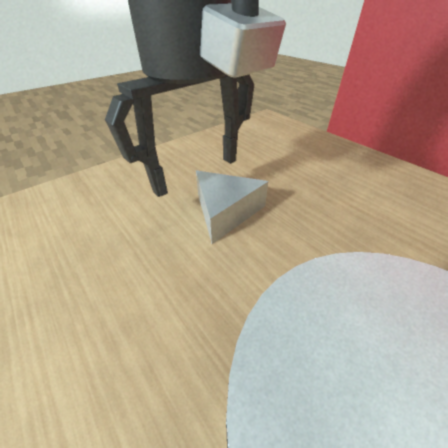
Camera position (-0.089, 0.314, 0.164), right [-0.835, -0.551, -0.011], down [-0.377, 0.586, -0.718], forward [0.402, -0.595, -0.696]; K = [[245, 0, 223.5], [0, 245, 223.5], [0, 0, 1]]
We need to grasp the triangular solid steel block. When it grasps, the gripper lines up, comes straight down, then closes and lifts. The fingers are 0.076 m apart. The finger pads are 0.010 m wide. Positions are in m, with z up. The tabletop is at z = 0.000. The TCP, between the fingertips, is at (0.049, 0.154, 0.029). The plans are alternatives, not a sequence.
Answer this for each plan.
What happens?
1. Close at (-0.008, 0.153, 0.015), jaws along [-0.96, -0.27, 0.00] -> A finger hits the triangular solid steel block on the way in.
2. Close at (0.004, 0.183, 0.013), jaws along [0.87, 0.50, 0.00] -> It slips out of the fingers as they lift.
